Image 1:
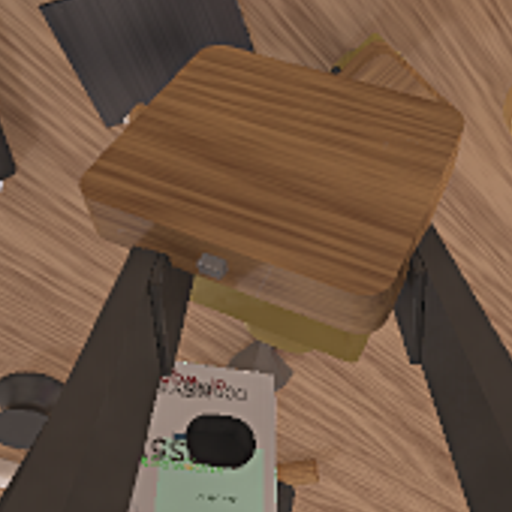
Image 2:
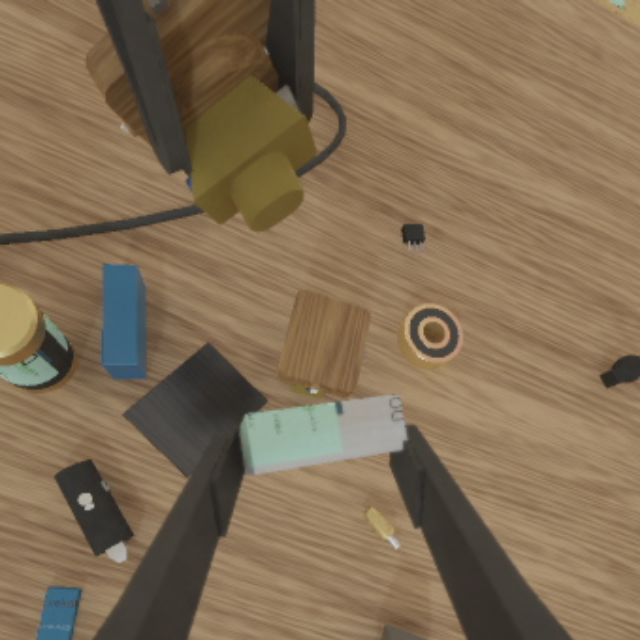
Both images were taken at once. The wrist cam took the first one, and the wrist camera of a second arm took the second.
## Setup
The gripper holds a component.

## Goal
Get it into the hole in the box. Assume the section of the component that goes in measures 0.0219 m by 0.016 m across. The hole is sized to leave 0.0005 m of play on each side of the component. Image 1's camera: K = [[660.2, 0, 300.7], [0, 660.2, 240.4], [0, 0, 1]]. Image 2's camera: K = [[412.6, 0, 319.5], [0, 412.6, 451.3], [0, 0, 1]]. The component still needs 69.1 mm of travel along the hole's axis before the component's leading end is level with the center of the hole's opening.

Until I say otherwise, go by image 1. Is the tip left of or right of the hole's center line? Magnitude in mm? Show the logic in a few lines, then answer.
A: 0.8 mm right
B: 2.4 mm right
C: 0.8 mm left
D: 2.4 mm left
Tip at (287, 321), hole at (220, 440)
Gap along the axis ≈ 69.1 mm
Pushed straight in, it lands at (212, 442)
Its miss has a component of 7.7 px left
Scale that way ≈ 3.16 px/mm
Offset = 7.7 / 3.16 = 2.4 mm
Answer: D
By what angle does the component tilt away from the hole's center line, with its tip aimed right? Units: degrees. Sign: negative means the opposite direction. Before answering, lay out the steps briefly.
Tip at (287, 321)
50 mm back along its center line: (280, 168)
If it were straight, that would be at (378, 173)
The difference has a component of 94.6 px left
At about 5.3 px/mm, that's 94.6 / 5.3 = 17.8 mm
Its tail end leans asin(17.8 / 50) = 21° that way, so its tip points right
Answer: 21
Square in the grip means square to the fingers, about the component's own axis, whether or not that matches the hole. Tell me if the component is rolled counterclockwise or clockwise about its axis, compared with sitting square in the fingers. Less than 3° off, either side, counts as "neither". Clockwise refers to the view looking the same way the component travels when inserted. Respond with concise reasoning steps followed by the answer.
Across its tip, its midline runs from (249, 306) to (327, 336)
Square in the fingers, that would run from (244, 322) to (330, 319)
So it's rolled about 27° clockwise
Answer: Clockwise
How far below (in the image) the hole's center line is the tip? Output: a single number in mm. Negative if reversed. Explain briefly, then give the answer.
Tip at (287, 321), hole at (220, 440)
Gap along the axis ≈ 69.1 mm
Pushed straight in, it lands at (212, 442)
Its miss has a component of 3.2 px down in the image
Scale that way ≈ 3.05 px/mm
Offset = 3.2 / 3.05 = 1.0 mm
Answer: 1.0
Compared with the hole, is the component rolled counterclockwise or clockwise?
Clockwise
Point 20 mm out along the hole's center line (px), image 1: (239, 411)
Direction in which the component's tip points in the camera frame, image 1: [0.01, 0.64, 0.77]
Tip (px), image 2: (277, 212)
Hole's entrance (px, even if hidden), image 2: (317, 415)
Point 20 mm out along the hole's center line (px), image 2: (307, 356)
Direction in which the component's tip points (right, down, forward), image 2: [0.49, 0.87, 0.09]
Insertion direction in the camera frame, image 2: [0.16, 0.99, -0.02]
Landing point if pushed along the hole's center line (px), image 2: (311, 415)
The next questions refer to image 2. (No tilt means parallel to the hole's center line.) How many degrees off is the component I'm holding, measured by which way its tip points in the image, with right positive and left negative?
20°
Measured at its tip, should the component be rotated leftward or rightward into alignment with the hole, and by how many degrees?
Leftward, 20°
